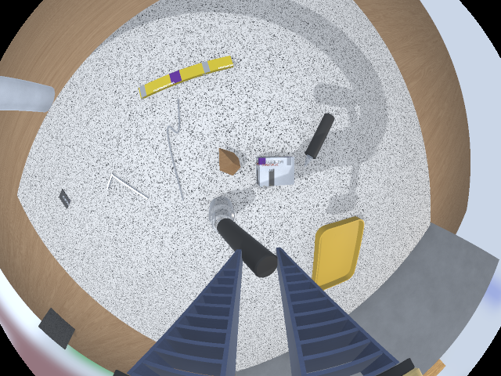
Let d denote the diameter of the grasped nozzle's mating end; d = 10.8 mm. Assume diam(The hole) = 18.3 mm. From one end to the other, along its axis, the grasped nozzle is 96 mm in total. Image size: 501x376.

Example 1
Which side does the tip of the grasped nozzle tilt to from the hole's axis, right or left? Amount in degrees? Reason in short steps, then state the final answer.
Tip at (219, 220)
50 mm back along its center line: (238, 239)
If it were straight, that would be at (220, 243)
The difference has a component of 18.4 px right
At about 1.17 px/mm, that's 18.4 / 1.17 = 15.7 mm
Its rear end leans asin(15.7 / 50) = 18° that way, so its tip points left
Final answer: left, 18°

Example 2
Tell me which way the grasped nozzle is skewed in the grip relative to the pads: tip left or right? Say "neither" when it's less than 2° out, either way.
left

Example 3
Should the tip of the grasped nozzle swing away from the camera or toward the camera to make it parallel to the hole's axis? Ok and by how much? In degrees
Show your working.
Tip at (219, 220)
50 mm back along its center line: (238, 239)
If it were straight, that would be at (220, 243)
The difference has a component of 2.1 px toward the camera
At about 1.0 px/mm, that's 2.1 / 1.0 = 2.1 mm
Its rear end leans asin(2.1 / 50) = 2° that way, so its tip points away from the camera
Final answer: toward, 2°

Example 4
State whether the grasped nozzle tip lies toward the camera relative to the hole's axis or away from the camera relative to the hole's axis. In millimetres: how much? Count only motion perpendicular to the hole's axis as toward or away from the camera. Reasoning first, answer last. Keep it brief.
Tip at (219, 220), hole at (222, 224)
Gap along the axis ≈ 11.0 mm
Pushed straight in, it lands at (219, 216)
Its miss has a component of 8.0 px toward the camera
Scale that way ≈ 0.78 px/mm
Offset = 8.0 / 0.78 = 10.3 mm
Final answer: toward, 10.3 mm

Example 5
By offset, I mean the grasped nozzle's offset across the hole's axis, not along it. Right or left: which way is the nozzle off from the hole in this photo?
It's off to the left.
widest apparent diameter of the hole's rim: 15 px
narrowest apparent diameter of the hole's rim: 14 px
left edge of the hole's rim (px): (214, 224)
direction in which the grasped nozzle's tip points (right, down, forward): [-0.48, -0.19, 0.86]
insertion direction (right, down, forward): [-0.18, -0.25, 0.95]
